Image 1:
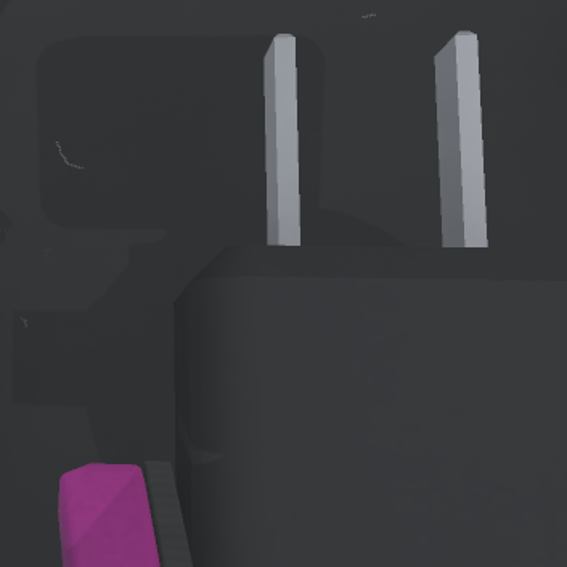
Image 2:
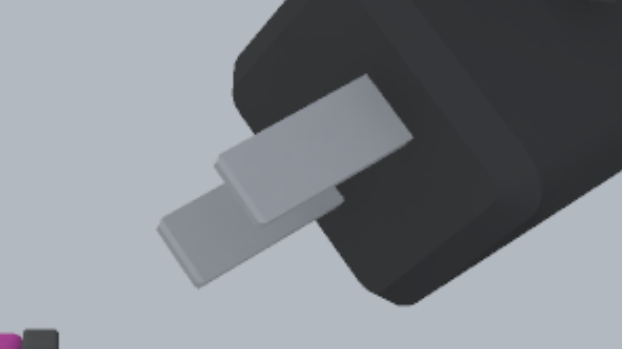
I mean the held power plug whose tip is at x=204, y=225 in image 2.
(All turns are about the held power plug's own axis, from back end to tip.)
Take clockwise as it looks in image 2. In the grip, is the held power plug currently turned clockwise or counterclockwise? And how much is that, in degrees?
clockwise, 5°
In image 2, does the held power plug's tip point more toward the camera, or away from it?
toward
